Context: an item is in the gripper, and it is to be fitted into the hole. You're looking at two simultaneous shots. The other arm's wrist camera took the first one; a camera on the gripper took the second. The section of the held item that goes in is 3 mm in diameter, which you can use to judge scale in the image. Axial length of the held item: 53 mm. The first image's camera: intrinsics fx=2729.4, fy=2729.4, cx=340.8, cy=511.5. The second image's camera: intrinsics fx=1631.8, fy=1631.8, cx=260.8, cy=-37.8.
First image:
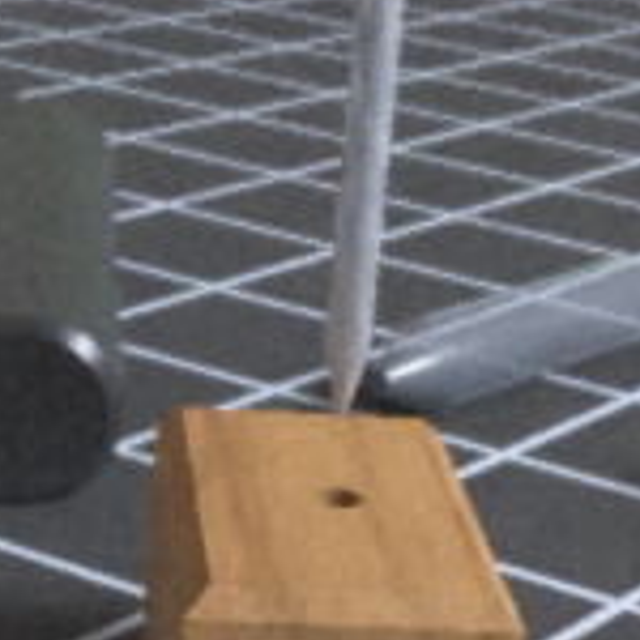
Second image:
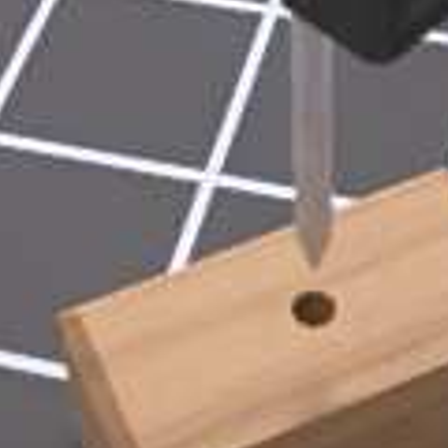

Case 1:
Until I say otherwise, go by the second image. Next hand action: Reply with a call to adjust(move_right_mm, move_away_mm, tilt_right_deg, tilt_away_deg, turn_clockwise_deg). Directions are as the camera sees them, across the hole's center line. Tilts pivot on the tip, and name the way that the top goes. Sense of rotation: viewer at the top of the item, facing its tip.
adjust(-0.1, 0.2, 0, 0, 0)
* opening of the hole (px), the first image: [336, 497]
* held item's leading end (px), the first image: [340, 416]
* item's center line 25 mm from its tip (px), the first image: [375, 43]
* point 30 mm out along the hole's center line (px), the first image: [377, 55]
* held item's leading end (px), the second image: [314, 269]
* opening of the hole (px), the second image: [313, 308]
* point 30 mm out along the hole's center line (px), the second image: [310, 62]
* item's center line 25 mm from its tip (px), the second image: [312, 56]
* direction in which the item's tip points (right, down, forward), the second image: [0.03, 0.74, 0.67]
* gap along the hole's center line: 5.7 mm
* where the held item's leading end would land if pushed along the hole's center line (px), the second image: [314, 310]
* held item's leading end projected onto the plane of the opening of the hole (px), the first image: [332, 497]
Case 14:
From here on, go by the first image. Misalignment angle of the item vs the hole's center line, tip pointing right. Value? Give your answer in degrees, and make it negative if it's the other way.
0
